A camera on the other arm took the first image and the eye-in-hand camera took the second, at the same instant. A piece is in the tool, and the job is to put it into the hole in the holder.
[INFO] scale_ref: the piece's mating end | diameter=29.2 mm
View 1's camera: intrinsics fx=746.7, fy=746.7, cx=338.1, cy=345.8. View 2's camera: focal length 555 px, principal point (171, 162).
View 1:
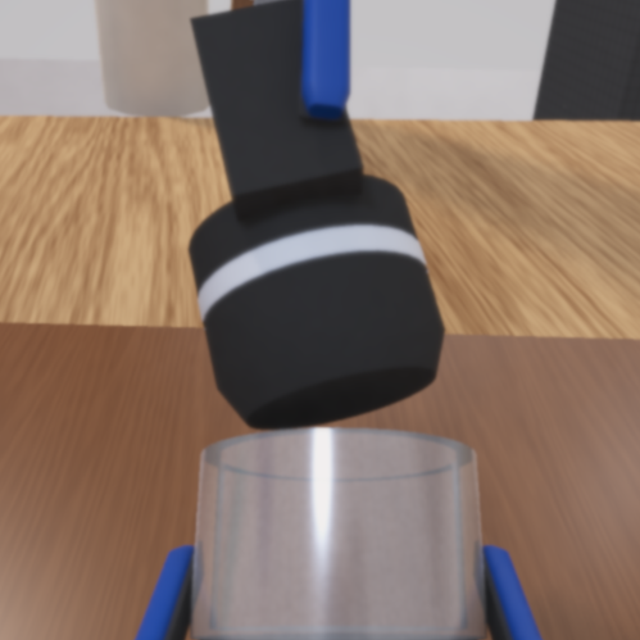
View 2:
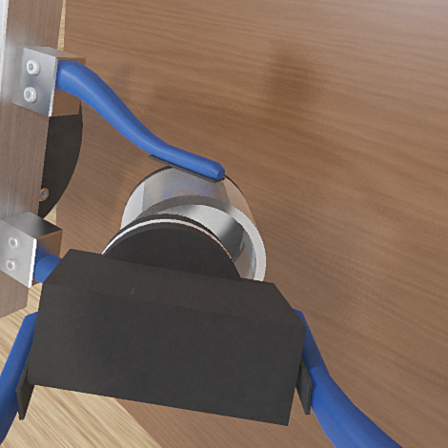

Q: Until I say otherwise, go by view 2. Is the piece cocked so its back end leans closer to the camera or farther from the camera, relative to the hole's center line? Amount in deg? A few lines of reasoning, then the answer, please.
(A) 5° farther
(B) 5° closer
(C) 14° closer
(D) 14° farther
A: Leading end at (164, 276)
30 mm back along its center line: (165, 322)
If it were straight, that would be at (166, 363)
The difference has a component of 37.8 px closer to the camera
At about 5.14 px/mm, that's 37.8 / 5.14 = 7.4 mm
Its back end leans asin(7.4 / 30) = 14° that way, so its leading end points farther from the camera
=> C
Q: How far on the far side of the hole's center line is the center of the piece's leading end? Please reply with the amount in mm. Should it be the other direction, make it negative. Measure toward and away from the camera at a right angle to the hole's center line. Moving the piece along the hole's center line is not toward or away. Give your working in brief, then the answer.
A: View 2: leading end at (164, 276), hole at (190, 265)
View 1: leading end at (342, 401), hole at (338, 459)
Let g be the gap along the axis, d the offset away from view 2's camera, and s the offset to the right in view 2
s ≈ -6.0 mm
In view 2 it looks 1.7 mm out along the axis: 0.47 g + 0.88 d + 0.04 s = 1.7
In view 1 it looks 7.1 mm out along the axis: 0.98 g - 0.04 d - 0.18 s = 7.1
Solving: g = 6.1 mm, d = -1.1 mm
=> -1.1
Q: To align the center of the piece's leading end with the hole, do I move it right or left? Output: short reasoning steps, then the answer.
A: Leading end at (164, 276), hole at (190, 265)
Gap along the axis ≈ 6.0 mm
Pushed straight in, it lands at (164, 263)
Its miss has a component of 26.1 px left
Scale that way ≈ 4.34 px/mm
Offset = 26.1 / 4.34 = 6.0 mm
=> Right
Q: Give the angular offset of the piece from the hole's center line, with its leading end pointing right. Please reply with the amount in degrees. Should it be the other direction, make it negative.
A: -1
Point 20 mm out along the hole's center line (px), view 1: (338, 314)
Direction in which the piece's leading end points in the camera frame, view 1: [0.24, 0.93, -0.28]
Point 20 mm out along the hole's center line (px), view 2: (196, 313)
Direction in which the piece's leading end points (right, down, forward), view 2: [-0.02, -0.05, 1.00]
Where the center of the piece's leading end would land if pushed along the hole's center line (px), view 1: (342, 449)
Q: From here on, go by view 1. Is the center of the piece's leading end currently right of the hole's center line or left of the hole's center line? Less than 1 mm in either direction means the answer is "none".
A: none
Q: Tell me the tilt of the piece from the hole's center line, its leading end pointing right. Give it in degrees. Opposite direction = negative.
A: 14
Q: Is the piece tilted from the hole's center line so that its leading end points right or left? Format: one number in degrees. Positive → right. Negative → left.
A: 14
